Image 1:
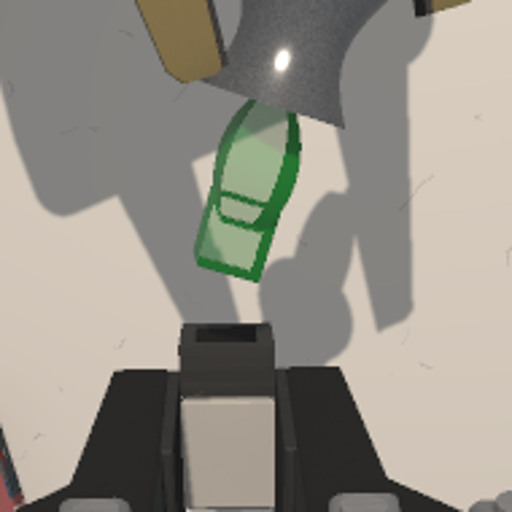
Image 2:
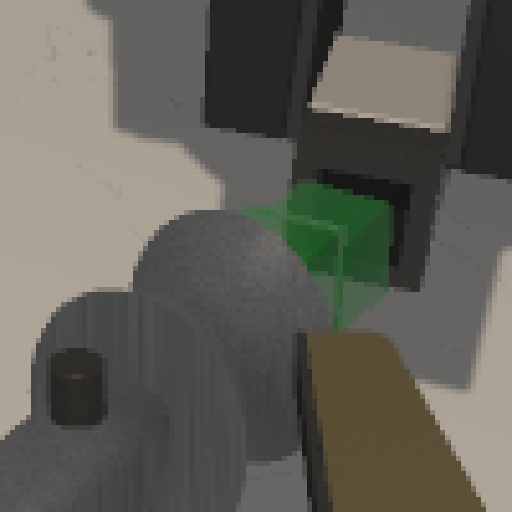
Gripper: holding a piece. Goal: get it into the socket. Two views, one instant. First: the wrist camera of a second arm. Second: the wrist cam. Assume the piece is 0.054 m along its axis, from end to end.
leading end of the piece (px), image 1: (224,268)
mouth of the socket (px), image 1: (226,334)
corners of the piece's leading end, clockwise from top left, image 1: (193,254), (249,270), (257,283), (197,266)
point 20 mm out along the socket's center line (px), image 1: (223,180)
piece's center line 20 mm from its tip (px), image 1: (271,108)
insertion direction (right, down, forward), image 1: [0.01, 0.92, 0.40]
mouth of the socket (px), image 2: (358,218)
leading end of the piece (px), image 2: (347,233)
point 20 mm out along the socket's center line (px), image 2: (321,334)
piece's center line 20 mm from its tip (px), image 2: (232,337)
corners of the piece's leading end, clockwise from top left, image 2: (307,181), (392,202), (387,286), (304,263)
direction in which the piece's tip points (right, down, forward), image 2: [0.50, -0.41, 0.76]
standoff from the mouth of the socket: 9.6 mm
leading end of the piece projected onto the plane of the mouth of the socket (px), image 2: (364,181)
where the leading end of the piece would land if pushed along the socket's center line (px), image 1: (226,341)
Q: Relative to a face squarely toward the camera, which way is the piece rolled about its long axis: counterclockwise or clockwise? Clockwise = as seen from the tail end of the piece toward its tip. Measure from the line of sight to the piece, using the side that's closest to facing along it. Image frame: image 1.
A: counterclockwise
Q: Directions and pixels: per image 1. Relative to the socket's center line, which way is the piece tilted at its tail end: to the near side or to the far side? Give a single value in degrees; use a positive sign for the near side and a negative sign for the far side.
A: 0
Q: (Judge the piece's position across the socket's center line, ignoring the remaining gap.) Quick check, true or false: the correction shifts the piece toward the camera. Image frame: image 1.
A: False
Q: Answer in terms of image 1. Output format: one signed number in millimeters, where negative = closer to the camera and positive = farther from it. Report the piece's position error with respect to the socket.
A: -3.7
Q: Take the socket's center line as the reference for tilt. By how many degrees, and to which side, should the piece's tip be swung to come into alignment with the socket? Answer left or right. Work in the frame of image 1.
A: 18 degrees, right
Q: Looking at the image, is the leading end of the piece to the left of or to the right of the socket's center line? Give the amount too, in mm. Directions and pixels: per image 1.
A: left, 0.1 mm
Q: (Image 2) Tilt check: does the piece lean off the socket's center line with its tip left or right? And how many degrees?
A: right, 17 degrees
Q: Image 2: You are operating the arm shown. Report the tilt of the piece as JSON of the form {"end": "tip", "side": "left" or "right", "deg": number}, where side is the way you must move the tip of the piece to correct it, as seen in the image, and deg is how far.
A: {"end": "tip", "side": "left", "deg": 17}
